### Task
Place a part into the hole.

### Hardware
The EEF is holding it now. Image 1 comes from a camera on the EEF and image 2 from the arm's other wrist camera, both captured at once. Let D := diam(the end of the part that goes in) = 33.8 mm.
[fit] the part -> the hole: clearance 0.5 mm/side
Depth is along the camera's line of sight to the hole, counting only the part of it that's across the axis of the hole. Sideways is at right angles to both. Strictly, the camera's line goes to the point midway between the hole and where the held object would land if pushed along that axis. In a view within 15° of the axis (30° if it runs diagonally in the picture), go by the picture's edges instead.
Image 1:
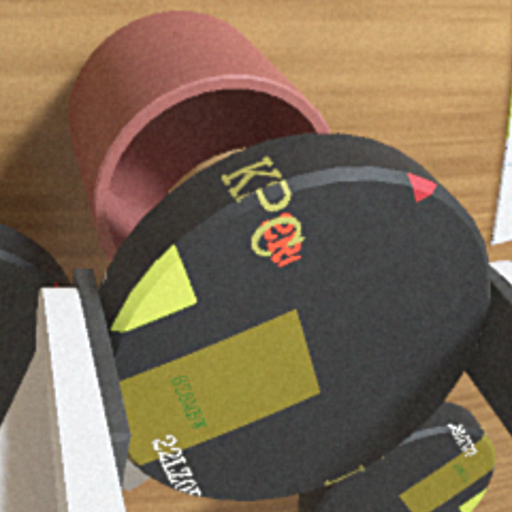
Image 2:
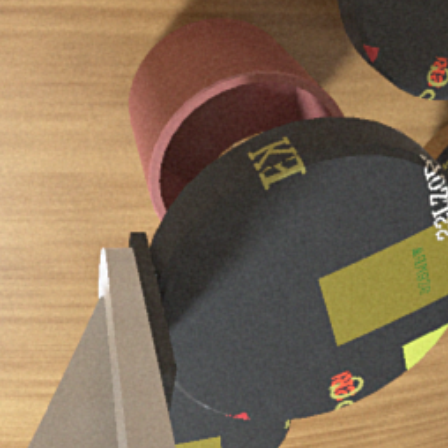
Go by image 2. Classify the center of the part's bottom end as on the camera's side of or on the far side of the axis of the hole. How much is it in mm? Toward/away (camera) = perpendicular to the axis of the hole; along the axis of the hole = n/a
0.1 mm to the camera's side
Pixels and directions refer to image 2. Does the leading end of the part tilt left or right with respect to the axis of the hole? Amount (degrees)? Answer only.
0.3° right
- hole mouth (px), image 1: (220, 197)
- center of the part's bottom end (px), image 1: (241, 236)
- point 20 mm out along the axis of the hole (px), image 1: (261, 270)
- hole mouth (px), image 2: (254, 171)
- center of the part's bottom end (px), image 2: (271, 202)
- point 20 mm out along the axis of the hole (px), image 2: (286, 231)
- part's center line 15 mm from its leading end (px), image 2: (298, 252)
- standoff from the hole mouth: 11.2 mm
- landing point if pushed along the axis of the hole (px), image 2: (254, 171)
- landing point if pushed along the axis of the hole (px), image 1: (220, 198)
